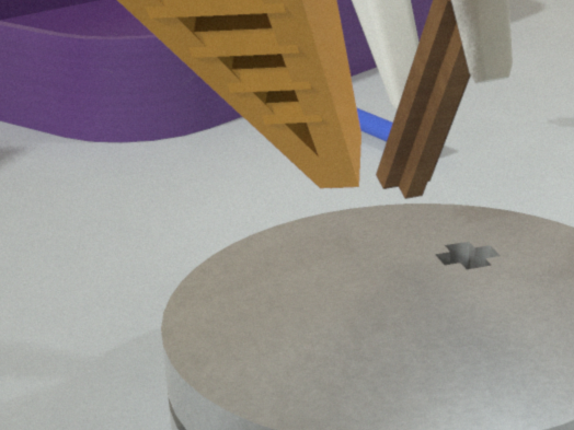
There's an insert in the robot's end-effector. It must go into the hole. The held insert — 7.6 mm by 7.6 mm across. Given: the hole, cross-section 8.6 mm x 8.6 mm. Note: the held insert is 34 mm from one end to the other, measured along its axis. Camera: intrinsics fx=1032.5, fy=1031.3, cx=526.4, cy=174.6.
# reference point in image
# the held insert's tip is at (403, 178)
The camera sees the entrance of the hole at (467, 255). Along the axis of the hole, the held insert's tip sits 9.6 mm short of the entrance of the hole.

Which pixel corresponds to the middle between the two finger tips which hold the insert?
(450, 96)
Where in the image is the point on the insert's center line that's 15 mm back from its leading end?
(429, 104)
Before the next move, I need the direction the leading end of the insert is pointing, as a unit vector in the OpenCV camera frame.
[-0.32, 0.67, 0.67]
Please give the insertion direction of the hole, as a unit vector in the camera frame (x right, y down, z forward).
[-0.04, 0.93, 0.36]
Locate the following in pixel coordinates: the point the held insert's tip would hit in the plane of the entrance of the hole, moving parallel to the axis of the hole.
(403, 238)
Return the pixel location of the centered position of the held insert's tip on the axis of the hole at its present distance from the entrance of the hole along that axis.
(468, 193)
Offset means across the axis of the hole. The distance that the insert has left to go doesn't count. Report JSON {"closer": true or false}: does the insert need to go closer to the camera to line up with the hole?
{"closer": true}
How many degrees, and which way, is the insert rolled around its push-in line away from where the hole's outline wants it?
8° counterclockwise.
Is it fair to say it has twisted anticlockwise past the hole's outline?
Yes
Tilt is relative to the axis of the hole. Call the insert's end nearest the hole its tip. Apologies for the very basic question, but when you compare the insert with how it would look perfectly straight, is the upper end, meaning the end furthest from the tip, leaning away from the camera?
No
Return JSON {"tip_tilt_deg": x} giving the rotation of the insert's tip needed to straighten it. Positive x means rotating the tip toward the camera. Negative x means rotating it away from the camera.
{"tip_tilt_deg": 25}
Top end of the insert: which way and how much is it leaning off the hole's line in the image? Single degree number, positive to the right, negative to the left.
15°
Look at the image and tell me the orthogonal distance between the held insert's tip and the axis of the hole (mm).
10.9
